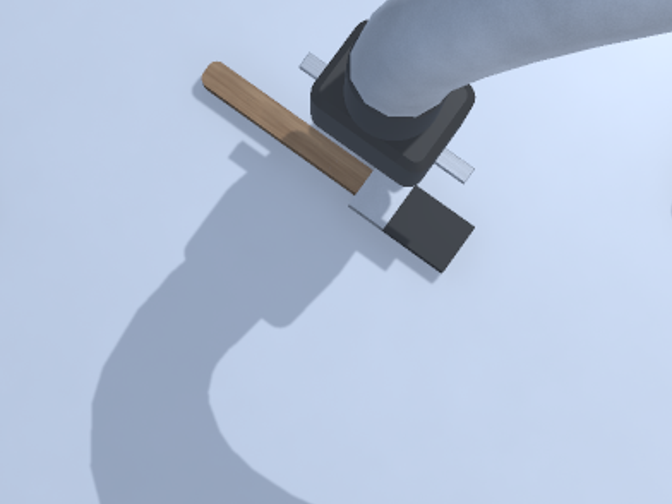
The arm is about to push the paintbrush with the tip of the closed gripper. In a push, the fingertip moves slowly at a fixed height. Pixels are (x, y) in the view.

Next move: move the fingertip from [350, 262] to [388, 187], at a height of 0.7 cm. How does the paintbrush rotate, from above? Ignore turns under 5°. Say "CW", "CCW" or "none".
CCW
